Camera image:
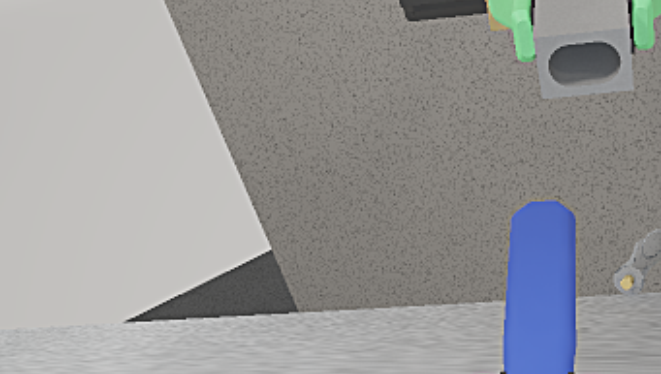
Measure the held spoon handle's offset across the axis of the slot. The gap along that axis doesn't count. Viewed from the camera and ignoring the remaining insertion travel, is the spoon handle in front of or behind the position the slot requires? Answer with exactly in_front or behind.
in_front
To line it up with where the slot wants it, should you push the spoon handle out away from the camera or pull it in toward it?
Push out
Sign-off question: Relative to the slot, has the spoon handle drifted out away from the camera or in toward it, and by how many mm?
In toward the camera, 1.4 mm
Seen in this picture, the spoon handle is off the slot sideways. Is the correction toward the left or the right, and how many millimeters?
Toward the right, 9.4 mm
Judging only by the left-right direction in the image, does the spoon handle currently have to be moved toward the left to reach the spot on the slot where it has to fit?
No
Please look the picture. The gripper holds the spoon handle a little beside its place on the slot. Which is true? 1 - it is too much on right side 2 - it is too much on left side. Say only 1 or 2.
2
